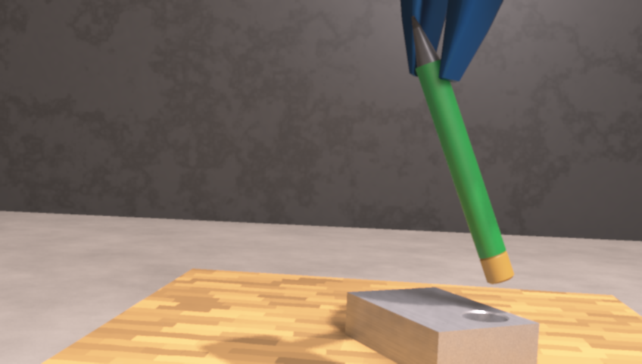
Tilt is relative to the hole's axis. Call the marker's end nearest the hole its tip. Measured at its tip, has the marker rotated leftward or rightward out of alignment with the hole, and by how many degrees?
Rightward, 21°
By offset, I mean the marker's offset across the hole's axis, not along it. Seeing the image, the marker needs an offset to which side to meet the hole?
The left
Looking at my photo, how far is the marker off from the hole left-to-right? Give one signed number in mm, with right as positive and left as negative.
+7 mm
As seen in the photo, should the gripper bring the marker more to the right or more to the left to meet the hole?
It should bring it more to the left.
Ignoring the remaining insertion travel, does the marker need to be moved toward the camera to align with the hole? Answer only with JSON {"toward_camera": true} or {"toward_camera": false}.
{"toward_camera": true}
